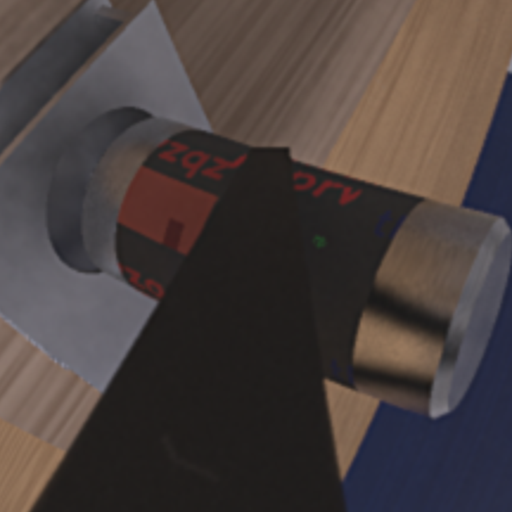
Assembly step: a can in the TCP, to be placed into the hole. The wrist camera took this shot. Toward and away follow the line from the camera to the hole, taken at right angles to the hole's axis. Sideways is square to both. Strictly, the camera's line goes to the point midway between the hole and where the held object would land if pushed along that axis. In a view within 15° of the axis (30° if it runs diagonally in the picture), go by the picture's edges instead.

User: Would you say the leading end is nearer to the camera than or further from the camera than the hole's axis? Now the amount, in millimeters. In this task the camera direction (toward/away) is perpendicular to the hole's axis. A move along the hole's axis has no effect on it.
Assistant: 0 mm

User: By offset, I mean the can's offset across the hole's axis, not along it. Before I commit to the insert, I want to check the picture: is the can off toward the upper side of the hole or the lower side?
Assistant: It's off toward the upper side in the picture.

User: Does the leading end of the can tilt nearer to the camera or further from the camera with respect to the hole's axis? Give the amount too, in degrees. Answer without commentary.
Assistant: 0°
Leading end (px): (137, 195)
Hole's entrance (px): (114, 192)
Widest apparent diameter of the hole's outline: 174 px
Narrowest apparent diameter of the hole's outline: 115 px
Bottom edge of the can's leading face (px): (108, 262)
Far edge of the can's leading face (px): (176, 213)
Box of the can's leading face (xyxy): [82, 124, 185, 263]
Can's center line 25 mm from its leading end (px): (236, 238)
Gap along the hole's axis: 6 mm
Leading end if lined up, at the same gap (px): (133, 201)
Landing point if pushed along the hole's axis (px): (118, 186)
